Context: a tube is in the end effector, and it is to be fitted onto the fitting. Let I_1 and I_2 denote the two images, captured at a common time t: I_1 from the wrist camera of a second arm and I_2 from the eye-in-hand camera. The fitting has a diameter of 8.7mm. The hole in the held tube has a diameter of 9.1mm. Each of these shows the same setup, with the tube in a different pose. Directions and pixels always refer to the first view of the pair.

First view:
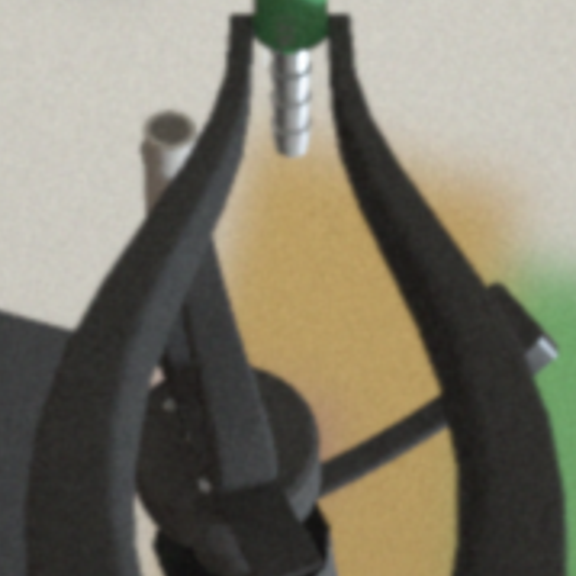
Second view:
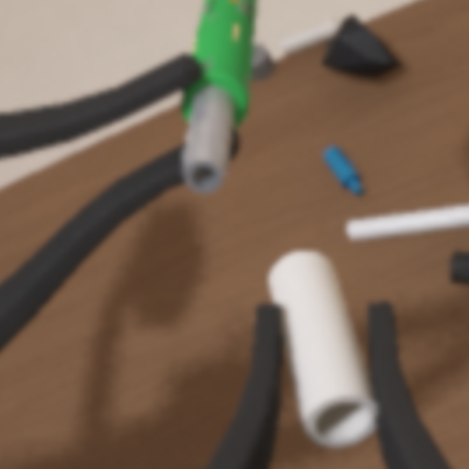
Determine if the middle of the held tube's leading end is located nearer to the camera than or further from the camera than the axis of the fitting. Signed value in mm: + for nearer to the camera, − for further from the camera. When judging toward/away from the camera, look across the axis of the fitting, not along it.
-9.4
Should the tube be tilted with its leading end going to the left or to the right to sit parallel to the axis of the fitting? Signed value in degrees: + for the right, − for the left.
-6
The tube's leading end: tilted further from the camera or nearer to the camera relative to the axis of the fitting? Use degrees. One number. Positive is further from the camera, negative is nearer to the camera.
-7
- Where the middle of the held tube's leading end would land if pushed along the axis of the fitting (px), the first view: [169, 125]

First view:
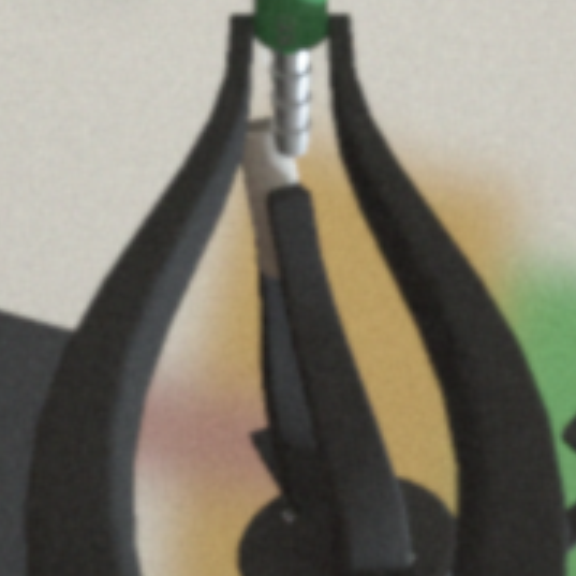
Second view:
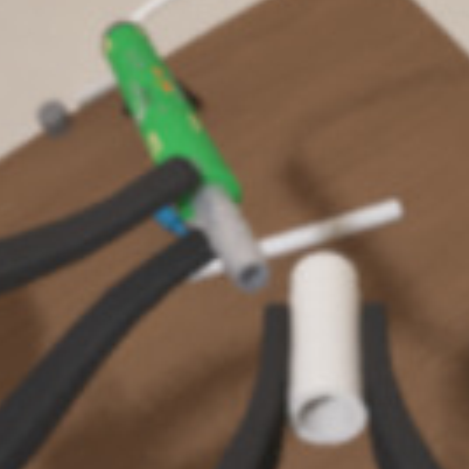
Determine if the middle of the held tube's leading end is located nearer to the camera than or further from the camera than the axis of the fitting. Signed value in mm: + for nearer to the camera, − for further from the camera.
-11.4
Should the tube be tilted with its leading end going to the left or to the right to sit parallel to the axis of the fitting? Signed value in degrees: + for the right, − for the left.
+8
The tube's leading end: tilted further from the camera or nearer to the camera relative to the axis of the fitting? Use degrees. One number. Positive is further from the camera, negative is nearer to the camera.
+20
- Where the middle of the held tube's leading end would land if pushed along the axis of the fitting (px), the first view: [260, 113]
